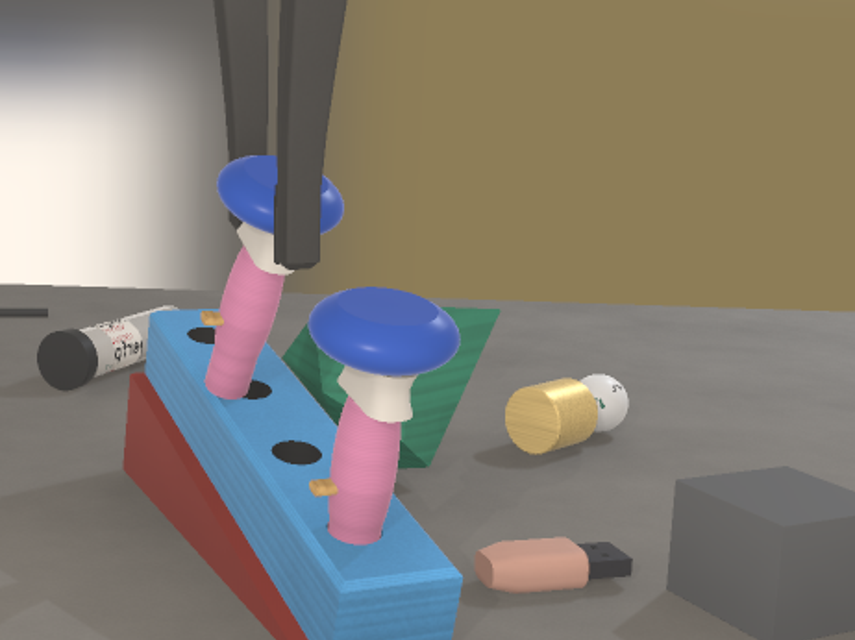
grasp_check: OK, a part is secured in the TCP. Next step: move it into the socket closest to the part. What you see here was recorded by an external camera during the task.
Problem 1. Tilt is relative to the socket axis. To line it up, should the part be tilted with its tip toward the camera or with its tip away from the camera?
Tilt it 8° with its tip toward the camera.

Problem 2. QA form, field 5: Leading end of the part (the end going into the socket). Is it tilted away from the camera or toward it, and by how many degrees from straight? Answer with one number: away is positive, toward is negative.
8°

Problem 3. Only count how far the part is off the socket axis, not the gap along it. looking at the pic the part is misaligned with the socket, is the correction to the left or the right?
to the right

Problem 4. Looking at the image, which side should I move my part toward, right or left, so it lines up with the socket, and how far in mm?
Right, 6 mm

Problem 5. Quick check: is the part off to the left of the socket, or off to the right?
It's off to the left.

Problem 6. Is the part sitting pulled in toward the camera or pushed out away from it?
Pulled in toward the camera, 3 mm.

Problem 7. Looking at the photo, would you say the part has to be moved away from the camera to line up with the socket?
Yes

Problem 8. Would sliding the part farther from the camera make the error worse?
No

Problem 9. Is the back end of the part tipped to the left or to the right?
right

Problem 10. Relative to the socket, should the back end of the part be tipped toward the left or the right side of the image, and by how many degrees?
Toward the left side, 9 degrees
